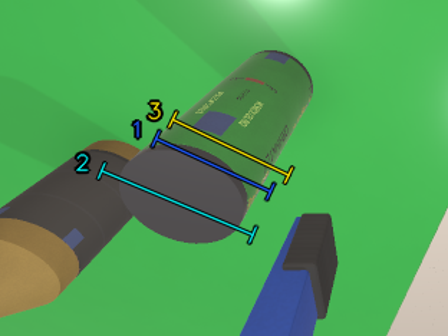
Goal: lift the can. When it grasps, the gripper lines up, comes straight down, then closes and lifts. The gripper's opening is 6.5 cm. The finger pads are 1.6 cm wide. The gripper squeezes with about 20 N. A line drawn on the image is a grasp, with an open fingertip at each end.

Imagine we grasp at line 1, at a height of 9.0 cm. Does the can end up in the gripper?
Yes
